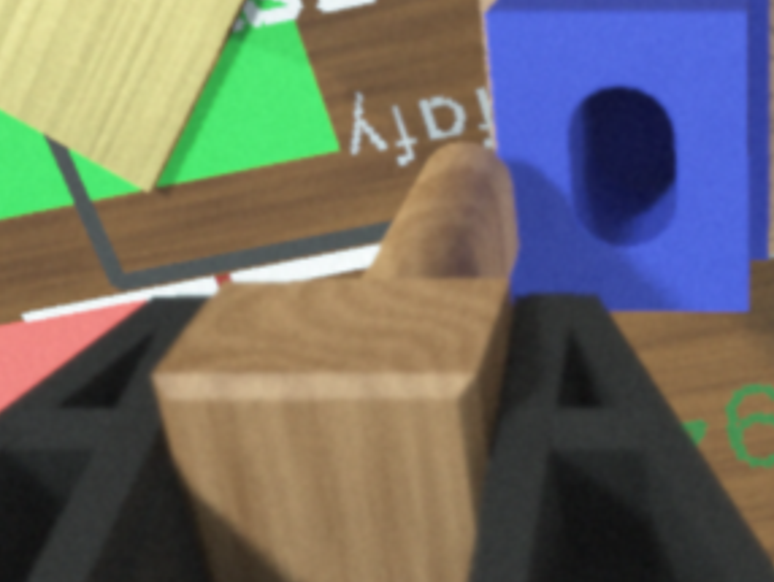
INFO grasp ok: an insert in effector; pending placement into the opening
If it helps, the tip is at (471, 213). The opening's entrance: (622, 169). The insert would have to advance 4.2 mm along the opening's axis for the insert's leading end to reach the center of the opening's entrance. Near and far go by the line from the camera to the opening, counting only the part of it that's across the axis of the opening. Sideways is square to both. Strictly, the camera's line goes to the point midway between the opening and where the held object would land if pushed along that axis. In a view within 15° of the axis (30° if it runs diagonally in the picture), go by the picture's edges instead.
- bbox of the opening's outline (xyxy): [568, 87, 676, 247]
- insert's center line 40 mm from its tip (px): (351, 479)
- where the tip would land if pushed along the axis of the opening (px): (480, 196)
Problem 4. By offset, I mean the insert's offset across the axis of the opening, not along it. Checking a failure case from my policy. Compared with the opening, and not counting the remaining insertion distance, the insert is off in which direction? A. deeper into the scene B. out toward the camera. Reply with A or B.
A
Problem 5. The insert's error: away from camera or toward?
Away from the camera.
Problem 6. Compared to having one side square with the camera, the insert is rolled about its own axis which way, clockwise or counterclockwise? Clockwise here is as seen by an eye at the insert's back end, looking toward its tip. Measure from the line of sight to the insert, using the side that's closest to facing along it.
counterclockwise
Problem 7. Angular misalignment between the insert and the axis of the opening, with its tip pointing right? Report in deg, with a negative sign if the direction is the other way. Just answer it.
-1
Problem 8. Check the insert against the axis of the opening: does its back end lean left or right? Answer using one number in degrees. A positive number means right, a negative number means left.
1
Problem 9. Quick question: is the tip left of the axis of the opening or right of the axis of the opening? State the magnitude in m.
left, 0.0105 m
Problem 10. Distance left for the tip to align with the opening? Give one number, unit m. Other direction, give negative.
-0.0105
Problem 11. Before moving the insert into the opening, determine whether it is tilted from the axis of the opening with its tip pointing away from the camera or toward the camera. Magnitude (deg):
toward, 3°
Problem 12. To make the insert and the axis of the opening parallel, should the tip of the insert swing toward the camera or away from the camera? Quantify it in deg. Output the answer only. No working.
away, 3°
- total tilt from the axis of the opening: 3°
